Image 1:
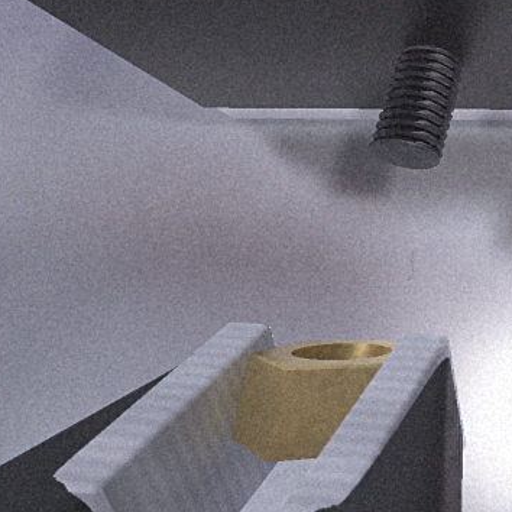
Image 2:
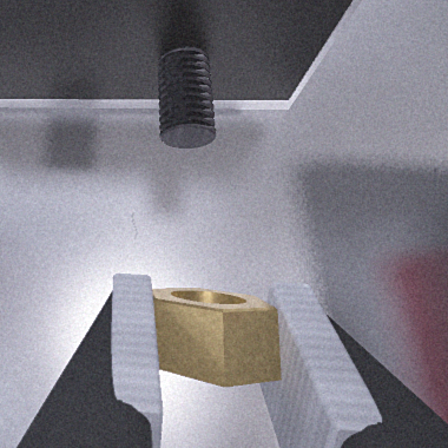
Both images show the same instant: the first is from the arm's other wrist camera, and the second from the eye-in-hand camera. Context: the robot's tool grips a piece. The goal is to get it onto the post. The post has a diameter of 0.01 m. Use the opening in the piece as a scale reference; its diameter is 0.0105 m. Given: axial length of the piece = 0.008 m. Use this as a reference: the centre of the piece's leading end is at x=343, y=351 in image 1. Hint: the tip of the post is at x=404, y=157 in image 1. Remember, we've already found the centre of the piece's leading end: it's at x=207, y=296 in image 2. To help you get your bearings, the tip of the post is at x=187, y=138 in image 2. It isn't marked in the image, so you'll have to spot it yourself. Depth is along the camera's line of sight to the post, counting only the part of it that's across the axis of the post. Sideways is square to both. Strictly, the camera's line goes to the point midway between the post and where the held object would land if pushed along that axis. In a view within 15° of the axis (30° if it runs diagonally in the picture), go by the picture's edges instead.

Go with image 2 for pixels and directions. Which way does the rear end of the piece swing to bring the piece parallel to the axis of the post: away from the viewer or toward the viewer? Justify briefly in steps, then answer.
If it were straight, the piece would be seen about 84° from end-on
It's seen about 98° from end-on
Its rear end leans 98 - 84 = 14° away from the viewer, so its leading end points toward the viewer
Answer: Toward
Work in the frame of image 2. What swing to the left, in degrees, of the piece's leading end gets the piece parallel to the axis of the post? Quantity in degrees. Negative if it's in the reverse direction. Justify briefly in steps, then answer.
Leading end at x=207, y=296
10 mm back along its center line: x=209, y=374
If it were straight, that would be at x=213, y=378
The difference has a component of 3.9 px to the left
At about 7.79 px/mm, that's 3.9 / 7.79 = 0.5 mm
Its rear end leans asin(0.5 / 10) = 3° that way, so its leading end points to the right
Answer: 3
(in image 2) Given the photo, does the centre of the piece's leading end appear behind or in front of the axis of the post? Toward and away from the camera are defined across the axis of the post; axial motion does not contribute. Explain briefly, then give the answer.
Image 2: leading end at x=207, y=296, post at x=187, y=138
Image 1: leading end at x=343, y=351, post at x=404, y=157
Let g be the gap along the axis, d the offset away from image 2's camera, and s the offset to the right in image 2
s ≈ 1.5 mm
In image 2 it looks 22.6 mm out along the axis: 0.91 g + 0.41 d = 22.6
In image 1 it looks -0.4 mm across the axis (right is positive): 0.66 d + 0.75 s = -0.4
Solving: g = 25.9 mm, d = -2.3 mm
Answer: In front
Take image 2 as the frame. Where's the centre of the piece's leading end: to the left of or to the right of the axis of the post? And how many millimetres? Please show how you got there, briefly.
Leading end at x=207, y=296, post at x=187, y=138
Gap along the axis ≈ 25.9 mm
Pushed straight on, it lands at x=196, y=132
Its miss has a component of 8.9 px to the right
Scale that way ≈ 5.97 px/mm
Offset = 8.9 / 5.97 = 1.5 mm
Answer: 1.5 mm right
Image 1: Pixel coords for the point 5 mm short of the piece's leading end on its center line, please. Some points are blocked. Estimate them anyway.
x=335, y=398
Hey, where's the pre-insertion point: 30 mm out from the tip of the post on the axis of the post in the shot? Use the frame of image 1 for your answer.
x=336, y=390
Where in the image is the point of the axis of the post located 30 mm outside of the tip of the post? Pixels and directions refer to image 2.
x=199, y=328
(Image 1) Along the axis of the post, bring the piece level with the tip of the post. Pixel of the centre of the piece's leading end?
x=403, y=149
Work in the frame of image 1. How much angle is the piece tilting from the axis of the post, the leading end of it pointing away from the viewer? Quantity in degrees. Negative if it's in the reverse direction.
-12
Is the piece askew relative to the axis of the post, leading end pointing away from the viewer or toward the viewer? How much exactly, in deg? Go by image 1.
12 degrees toward
